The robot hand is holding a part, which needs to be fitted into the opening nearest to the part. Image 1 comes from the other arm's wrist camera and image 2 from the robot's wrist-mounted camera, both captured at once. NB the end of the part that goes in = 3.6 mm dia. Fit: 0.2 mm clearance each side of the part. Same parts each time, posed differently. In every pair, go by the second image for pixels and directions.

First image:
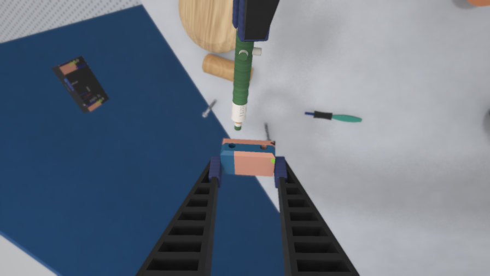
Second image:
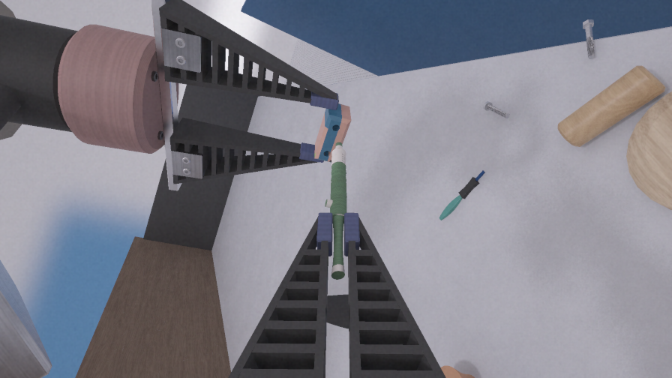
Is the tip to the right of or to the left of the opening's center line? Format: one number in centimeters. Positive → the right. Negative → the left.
+0.10
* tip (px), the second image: [338, 144]
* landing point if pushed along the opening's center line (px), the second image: [338, 134]
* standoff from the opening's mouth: 1.07 cm

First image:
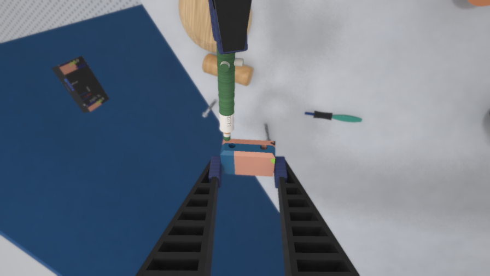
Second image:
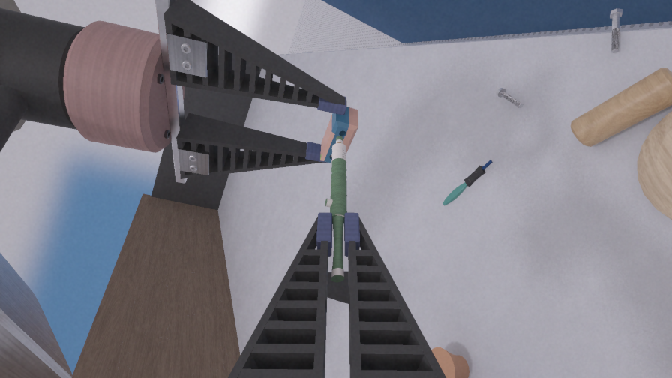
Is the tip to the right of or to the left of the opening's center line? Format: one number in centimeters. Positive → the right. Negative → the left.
-0.18
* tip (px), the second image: [339, 138]
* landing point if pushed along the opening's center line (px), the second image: [339, 129]
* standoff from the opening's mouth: 0.75 cm

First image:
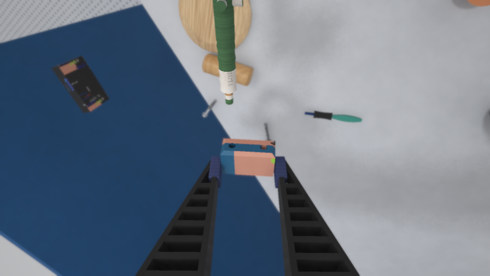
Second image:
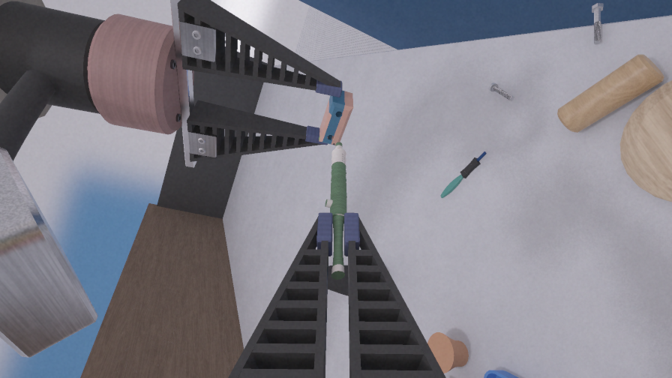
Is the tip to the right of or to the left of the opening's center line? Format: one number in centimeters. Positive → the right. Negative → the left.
0.00
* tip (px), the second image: [338, 144]
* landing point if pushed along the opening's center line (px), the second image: [339, 114]
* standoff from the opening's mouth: 2.90 cm
